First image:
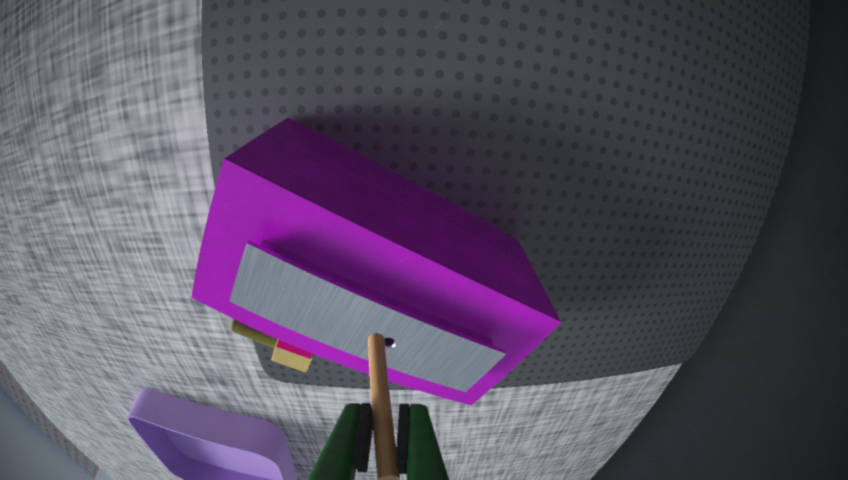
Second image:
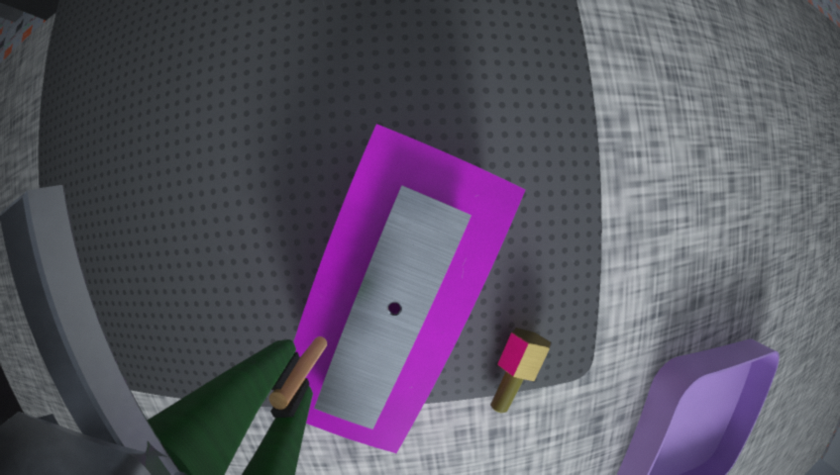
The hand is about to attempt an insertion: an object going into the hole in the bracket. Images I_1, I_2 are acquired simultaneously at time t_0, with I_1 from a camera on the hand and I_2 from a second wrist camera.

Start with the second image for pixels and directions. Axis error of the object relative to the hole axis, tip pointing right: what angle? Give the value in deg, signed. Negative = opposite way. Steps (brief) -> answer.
Tip at (320, 342)
30 mm back along its center line: (291, 381)
If it were straight, that would be at (295, 392)
The difference has a component of 6.0 px left
At about 3.98 px/mm, that's 6.0 / 3.98 = 1.5 mm
Its tail end leans asin(1.5 / 30) = 3° that way, so its tip points right
So: 3
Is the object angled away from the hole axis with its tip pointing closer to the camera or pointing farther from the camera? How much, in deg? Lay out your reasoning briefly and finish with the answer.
Tip at (320, 342)
30 mm back along its center line: (291, 381)
If it were straight, that would be at (295, 392)
The difference has a component of 8.2 px closer to the camera
At about 3.13 px/mm, that's 8.2 / 3.13 = 2.6 mm
Its tail end leans asin(2.6 / 30) = 5° that way, so its tip points farther from the camera
So: Farther, 5°
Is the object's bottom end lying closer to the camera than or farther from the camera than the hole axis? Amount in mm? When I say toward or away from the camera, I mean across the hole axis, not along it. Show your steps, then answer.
The second image: tip at (320, 342), hole at (394, 308)
The first image: tip at (376, 338), hole at (388, 343)
Let g be the gap along the axis, d the offset away from the second image's camera, and s the offset to the right in the second image
s ≈ -21.3 mm
In the second image it looks 13.2 mm out along the axis: 0.34 g + 0.91 d + 0.22 s = 13.2
In the first image it looks -0.9 mm out along the axis: 0.72 g - 0.25 d + 0.64 s = -0.9
Solving: g = 21.7 mm, d = 11.5 mm
So: Farther, 11.5 mm
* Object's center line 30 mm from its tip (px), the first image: (384, 436)
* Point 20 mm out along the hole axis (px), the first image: (386, 387)
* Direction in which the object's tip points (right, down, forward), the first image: [-0.15, -0.48, 0.86]
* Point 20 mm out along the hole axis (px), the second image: (393, 329)
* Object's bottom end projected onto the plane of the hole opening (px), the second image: (332, 319)
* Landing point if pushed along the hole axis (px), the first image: (379, 290)
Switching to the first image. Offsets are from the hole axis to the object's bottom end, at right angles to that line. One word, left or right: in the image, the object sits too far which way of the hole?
left
